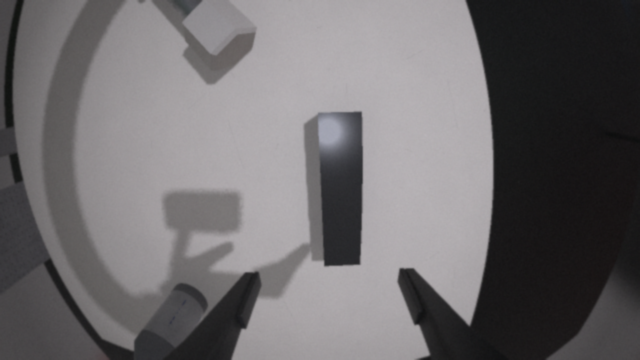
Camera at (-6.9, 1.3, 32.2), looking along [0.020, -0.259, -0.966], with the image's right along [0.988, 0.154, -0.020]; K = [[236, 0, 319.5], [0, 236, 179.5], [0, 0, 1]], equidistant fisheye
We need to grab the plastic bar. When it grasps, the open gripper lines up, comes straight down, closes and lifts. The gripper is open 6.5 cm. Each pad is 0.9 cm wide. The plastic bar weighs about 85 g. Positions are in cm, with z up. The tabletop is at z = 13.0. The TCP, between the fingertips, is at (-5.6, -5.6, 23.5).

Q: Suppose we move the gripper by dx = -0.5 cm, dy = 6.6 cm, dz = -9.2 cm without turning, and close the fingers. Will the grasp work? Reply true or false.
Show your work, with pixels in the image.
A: Open fingertips: (292, 125) and (377, 123)
Their height above the table: 1.3 cm
Way in: clear.
The fingers overlap it by 1.1 cm from their tips.
Width at the pads: 3.1 cm
Once gripped, the pads press on it head-on.
Weight: about 85 g
Center of mass: (341, 192), 5.4 cm horizontally from the middle of where it's gripped
The pads can hold that.
Answer: true

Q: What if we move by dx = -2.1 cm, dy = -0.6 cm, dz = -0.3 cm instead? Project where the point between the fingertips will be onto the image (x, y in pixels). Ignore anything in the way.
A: (284, 278)

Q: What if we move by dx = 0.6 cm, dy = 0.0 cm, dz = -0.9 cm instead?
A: (341, 269)

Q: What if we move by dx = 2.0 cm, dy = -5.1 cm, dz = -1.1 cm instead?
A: (345, 330)

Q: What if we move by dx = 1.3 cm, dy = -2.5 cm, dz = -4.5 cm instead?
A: (340, 268)
